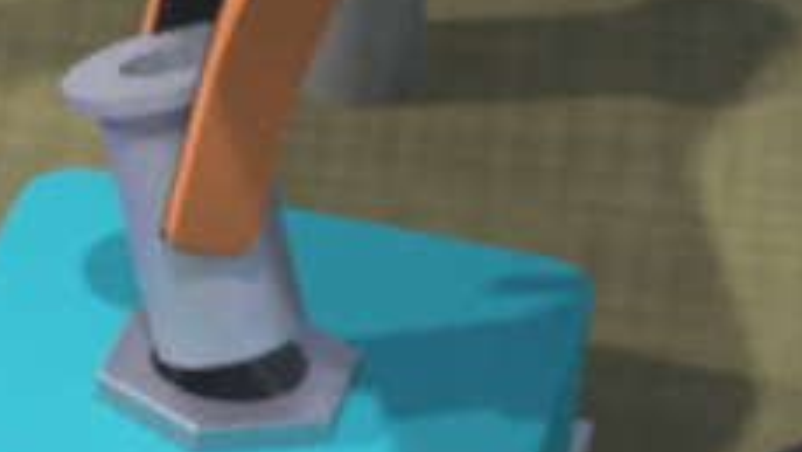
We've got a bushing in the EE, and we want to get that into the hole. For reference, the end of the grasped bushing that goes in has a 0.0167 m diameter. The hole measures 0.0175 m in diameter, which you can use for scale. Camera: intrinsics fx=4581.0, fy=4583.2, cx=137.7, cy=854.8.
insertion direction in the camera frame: [-0.07, 0.80, 0.60]

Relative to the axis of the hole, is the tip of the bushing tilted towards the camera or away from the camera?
towards

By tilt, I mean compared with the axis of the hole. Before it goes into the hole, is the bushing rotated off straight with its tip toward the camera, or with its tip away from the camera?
It's rotated with its tip toward the camera.
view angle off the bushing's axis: 70°

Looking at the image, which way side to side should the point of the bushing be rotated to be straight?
Left
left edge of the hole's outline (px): (150, 352)
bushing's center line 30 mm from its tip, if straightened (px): (256, 88)
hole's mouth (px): (229, 360)
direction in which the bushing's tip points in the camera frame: [0.23, 0.87, 0.43]
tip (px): (231, 335)
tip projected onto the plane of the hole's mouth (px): (229, 360)
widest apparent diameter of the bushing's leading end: 153 px
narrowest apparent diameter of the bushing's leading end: 52 px
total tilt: 20°
